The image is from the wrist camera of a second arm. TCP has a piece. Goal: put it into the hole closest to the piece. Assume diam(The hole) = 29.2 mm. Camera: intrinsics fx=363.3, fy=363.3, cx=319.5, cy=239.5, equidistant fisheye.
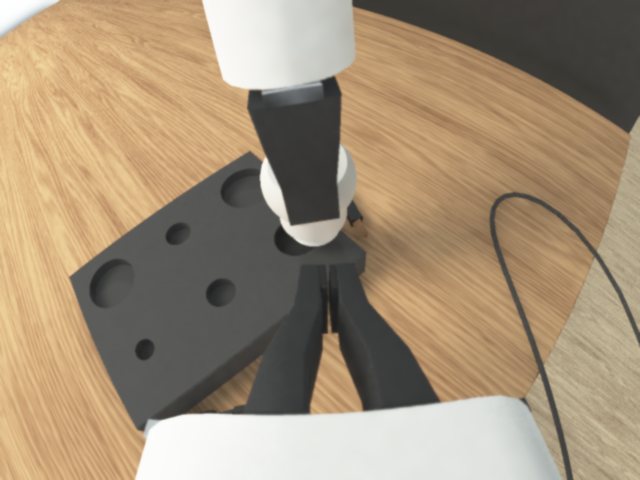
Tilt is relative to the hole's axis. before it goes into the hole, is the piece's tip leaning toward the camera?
no
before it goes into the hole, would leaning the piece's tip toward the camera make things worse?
no
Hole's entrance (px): (296, 236)
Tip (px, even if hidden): (315, 227)
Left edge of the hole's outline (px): (275, 240)
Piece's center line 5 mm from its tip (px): (314, 224)
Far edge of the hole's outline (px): (293, 219)
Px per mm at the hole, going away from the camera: 1.2
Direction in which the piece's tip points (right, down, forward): [0.04, 0.39, 0.92]
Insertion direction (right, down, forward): [0.06, 0.55, 0.83]
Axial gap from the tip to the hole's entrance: 7 mm
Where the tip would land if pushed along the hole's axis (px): (316, 233)
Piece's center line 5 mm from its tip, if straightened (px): (314, 222)
